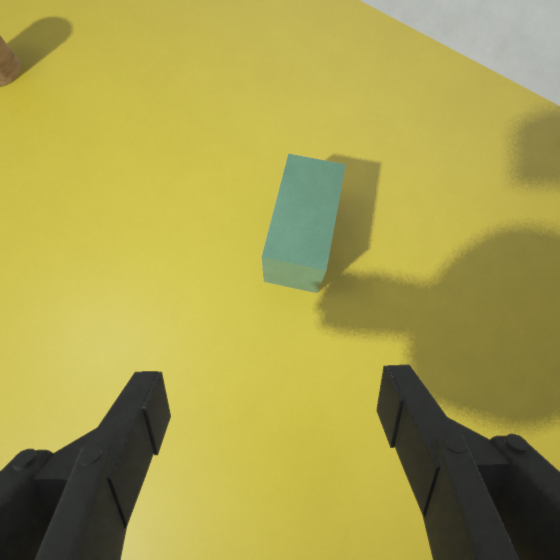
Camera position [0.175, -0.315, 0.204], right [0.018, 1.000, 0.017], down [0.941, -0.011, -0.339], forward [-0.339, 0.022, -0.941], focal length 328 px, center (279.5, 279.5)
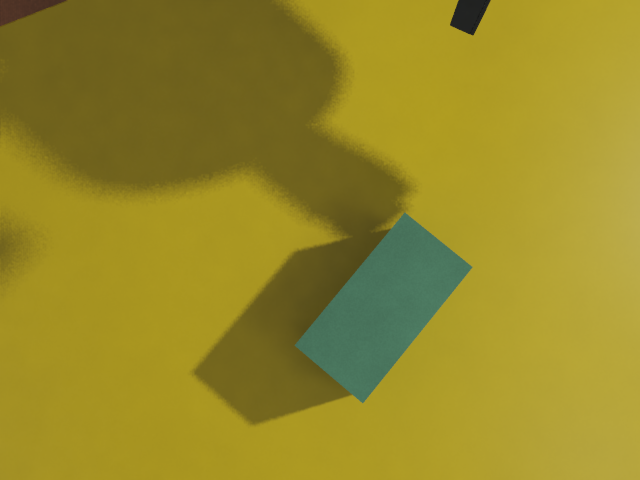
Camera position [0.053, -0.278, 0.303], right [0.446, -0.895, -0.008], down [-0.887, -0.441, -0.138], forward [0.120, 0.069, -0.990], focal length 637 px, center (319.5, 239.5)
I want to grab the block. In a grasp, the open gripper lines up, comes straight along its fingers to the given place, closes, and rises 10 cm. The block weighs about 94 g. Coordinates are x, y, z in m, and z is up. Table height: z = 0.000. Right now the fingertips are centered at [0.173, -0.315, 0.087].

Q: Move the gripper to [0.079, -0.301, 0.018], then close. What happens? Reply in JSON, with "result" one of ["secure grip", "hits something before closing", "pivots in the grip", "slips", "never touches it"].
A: {"result": "secure grip"}
